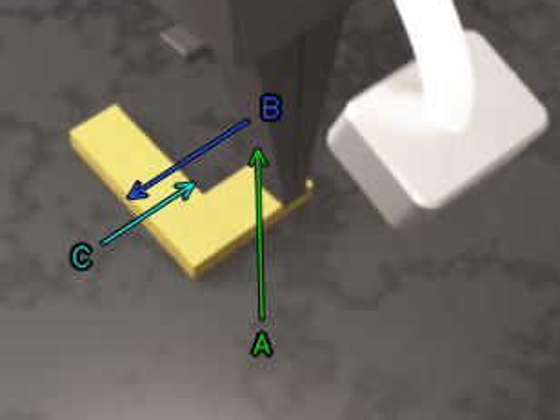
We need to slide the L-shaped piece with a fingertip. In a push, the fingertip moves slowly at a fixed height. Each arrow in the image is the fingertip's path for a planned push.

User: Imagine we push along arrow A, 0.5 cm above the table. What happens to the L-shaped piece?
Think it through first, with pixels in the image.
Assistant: The push goes from (261, 318) to (257, 149).
In the image, it goes mostly up.
The center of mass is at (185, 190).
The push's line passes right of the center of mass.
Pushing up, right of the center of mass, turns it counterclockwise.
Answer: It slides, and turns counterclockwise by about 35° (seen from above).
